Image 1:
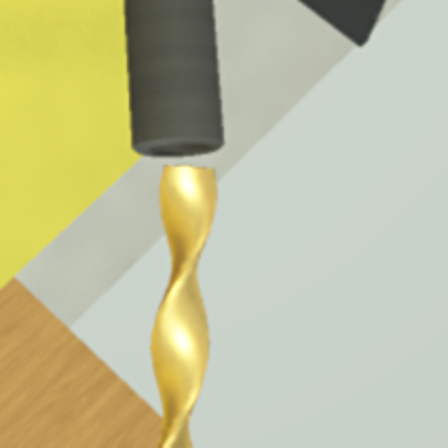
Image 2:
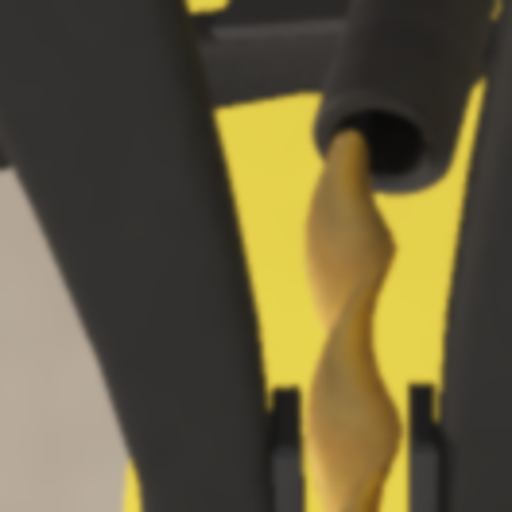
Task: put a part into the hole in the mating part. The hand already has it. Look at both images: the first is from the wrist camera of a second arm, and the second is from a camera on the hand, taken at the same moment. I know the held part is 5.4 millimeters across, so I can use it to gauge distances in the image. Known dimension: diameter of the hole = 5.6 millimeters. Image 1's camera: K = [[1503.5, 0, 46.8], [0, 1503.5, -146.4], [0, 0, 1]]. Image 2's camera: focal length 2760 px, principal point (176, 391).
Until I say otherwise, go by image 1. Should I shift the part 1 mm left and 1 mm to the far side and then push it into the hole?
Not yet. Tilt the part's tail end 7° right and 11° to the near side, pivoting on its leading end. Then make that move, and guide it straight in.
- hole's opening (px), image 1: (178, 150)
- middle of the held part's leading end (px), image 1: (189, 166)
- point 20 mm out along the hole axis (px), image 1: (193, 374)
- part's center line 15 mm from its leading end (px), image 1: (180, 333)
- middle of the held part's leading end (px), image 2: (348, 163)
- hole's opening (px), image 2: (381, 147)
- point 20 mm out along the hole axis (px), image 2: (306, 396)
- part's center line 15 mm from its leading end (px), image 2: (352, 353)
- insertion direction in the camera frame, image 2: [0.25, -0.74, 0.62]
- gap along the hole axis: 2 mm
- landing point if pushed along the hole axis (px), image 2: (354, 142)
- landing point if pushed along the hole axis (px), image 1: (188, 147)
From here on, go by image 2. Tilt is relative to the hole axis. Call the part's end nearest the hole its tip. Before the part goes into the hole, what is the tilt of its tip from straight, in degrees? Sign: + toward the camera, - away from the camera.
-3°
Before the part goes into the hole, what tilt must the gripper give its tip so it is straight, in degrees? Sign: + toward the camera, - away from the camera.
+3°
